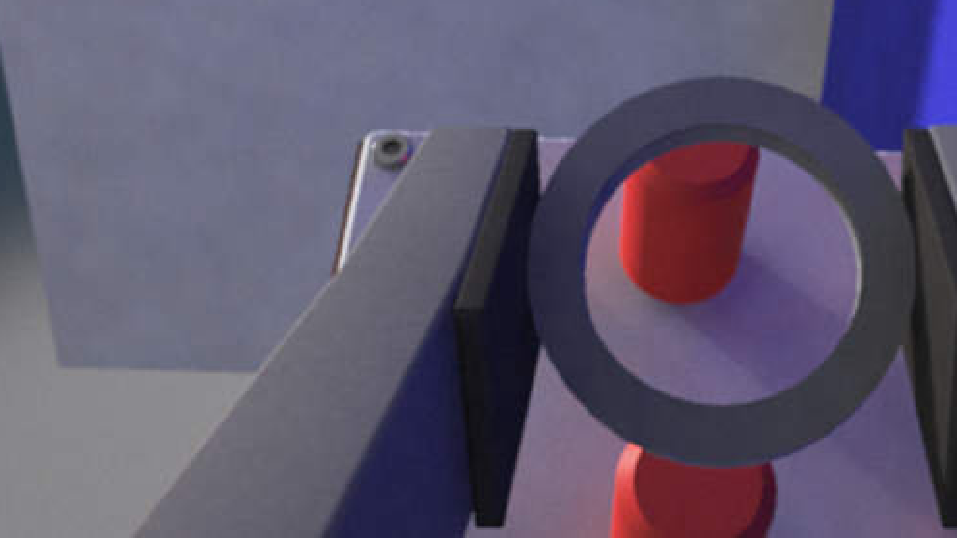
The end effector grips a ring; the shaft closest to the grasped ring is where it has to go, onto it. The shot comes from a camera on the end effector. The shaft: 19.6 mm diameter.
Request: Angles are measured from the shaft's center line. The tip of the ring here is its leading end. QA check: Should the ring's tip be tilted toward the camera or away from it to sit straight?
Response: The tip should be tilted 19° toward the camera.

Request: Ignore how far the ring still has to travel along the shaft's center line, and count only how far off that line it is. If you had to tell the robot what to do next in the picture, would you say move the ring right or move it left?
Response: I'd say move it right.

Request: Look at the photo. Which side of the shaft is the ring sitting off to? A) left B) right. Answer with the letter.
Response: A

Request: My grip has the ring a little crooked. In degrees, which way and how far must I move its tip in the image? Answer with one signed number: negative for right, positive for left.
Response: 2°
